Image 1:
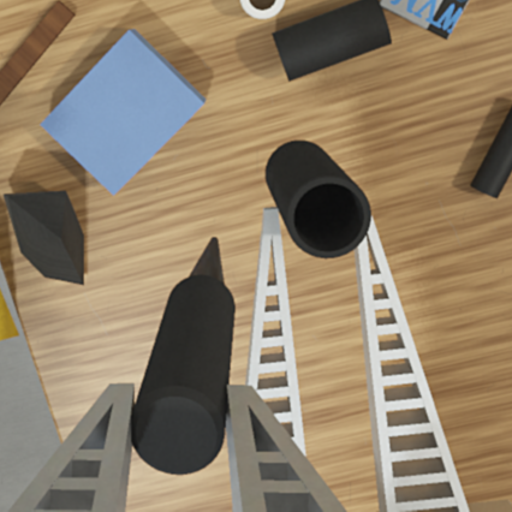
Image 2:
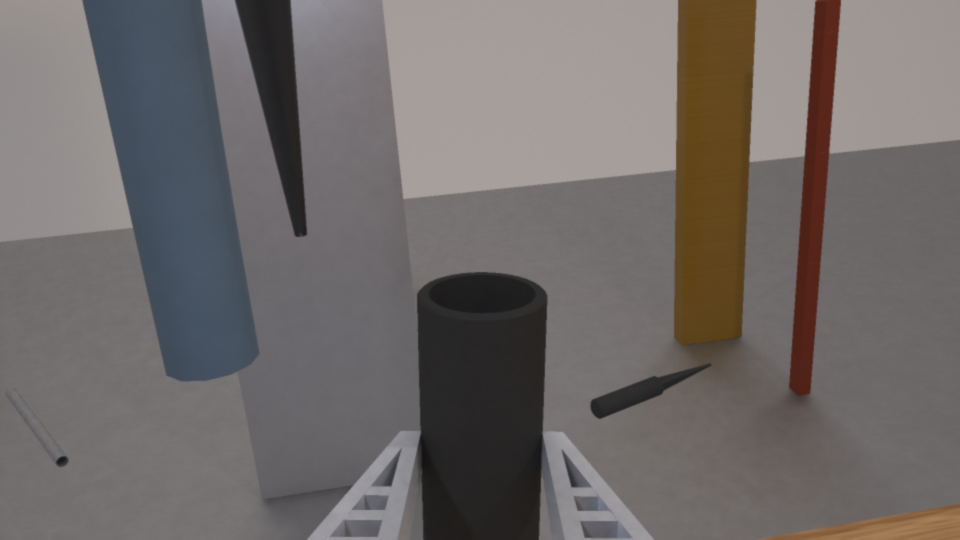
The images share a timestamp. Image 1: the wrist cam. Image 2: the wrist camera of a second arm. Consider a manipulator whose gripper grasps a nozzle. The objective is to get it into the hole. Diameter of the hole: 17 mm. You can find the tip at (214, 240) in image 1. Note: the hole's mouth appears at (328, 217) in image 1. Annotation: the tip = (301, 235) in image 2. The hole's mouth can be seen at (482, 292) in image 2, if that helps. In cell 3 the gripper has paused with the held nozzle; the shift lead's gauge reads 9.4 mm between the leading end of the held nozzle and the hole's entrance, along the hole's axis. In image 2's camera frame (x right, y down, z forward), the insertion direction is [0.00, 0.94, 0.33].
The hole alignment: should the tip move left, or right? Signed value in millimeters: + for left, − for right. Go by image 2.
-27.8
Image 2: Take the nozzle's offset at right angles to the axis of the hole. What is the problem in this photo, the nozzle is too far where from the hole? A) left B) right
A
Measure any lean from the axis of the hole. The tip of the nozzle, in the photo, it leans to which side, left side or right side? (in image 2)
right
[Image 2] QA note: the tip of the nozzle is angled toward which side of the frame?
Right
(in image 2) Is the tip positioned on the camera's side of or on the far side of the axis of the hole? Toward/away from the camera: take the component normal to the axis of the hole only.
Far side
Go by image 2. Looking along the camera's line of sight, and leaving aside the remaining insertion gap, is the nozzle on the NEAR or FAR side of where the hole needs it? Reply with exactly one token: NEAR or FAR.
FAR
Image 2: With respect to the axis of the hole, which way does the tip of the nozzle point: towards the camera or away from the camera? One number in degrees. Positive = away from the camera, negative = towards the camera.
-1
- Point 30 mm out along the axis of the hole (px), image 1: (351, 250)
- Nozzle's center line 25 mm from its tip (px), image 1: (208, 271)
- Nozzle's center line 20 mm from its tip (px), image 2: (279, 104)
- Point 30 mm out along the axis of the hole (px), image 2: (482, 100)
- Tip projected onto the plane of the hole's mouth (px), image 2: (305, 291)
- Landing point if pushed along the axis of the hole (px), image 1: (213, 230)
